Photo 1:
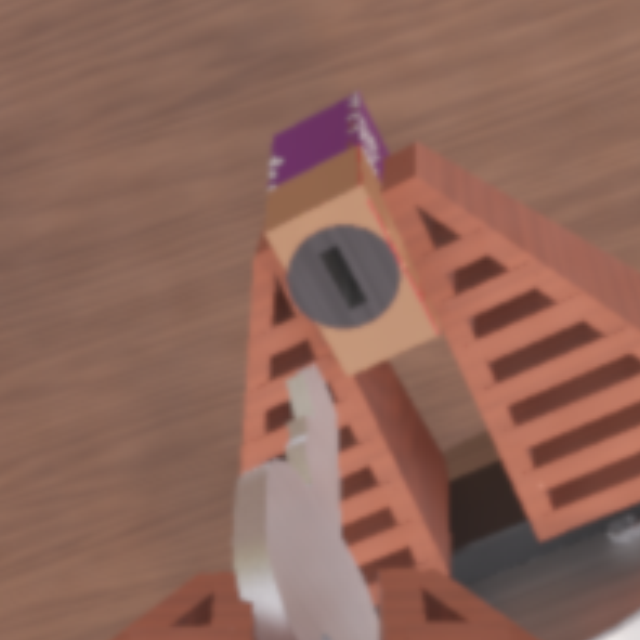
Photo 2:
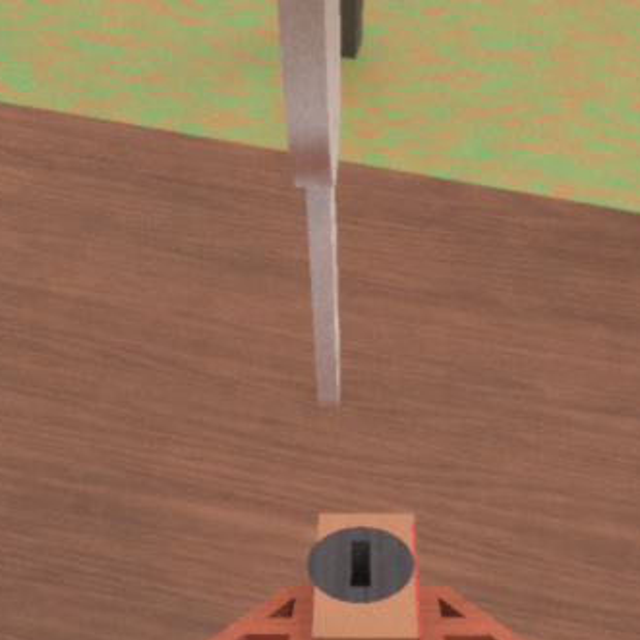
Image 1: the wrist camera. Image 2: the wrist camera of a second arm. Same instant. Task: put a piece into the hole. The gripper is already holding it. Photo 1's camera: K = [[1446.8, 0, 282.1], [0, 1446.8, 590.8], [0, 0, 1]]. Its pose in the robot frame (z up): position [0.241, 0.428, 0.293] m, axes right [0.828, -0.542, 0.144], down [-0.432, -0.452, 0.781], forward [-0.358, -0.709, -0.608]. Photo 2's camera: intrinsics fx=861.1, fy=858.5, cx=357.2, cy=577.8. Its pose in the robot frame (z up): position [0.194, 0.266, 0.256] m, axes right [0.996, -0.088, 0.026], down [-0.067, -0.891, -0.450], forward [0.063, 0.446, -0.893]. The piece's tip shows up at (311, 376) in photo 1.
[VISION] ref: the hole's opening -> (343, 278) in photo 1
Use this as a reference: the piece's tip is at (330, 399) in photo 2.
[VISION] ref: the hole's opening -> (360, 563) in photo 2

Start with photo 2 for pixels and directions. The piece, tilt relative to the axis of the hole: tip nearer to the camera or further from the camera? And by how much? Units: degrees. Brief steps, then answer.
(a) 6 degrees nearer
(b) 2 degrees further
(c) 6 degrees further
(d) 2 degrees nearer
If it were straight, the piece would be seen about 55° from end-on
It's seen about 53° from end-on
Its back end leans 55 - 53 = 2° nearer to the camera, so its tip points further from the camera
So: b
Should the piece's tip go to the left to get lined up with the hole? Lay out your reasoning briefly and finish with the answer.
Tip at (330, 399), hole at (360, 563)
Gap along the axis ≈ 24.0 mm
Pushed straight in, it lands at (335, 554)
Its miss has a component of 24.8 px to the left
Scale that way ≈ 7.73 px/mm
Offset = 24.8 / 7.73 = 3.2 mm
So: no
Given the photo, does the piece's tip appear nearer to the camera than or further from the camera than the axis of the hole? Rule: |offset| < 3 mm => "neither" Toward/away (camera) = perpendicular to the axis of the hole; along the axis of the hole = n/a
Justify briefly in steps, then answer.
Photo 2: tip at (330, 399), hole at (360, 563)
Photo 1: tip at (311, 376), hole at (343, 278)
Let g be the gap along the axis, d the offset away from photo 2's camera, and s the offset to the right in photo 2
s ≈ -3.2 mm
In photo 2 it looks 18.1 mm out along the axis: 0.7 g + 0.71 d + 0.01 s = 18.1
In photo 1 it looks 10.4 mm out along the axis: 0.44 g - 0.8 d - 0.42 s = 10.4
Solving: g = 24.0 mm, d = 1.9 mm
So: neither
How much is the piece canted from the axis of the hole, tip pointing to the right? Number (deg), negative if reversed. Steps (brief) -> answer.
Tip at (330, 399)
30 mm back along its center line: (317, 109)
If it were straight, that would be at (319, 103)
The difference has a component of 1.4 px to the left
At about 11.87 px/mm, that's 1.4 / 11.87 = 0.1 mm
Its back end leans asin(0.1 / 30) = 0° that way
So: 0
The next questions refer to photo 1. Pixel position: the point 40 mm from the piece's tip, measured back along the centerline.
(315, 622)
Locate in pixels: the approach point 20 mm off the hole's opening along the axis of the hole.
(344, 358)
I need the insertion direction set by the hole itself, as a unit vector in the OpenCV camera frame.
[0.03, -0.62, 0.79]
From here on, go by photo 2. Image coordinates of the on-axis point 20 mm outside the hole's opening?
(359, 438)
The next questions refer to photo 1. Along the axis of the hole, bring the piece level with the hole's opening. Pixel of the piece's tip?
(313, 278)
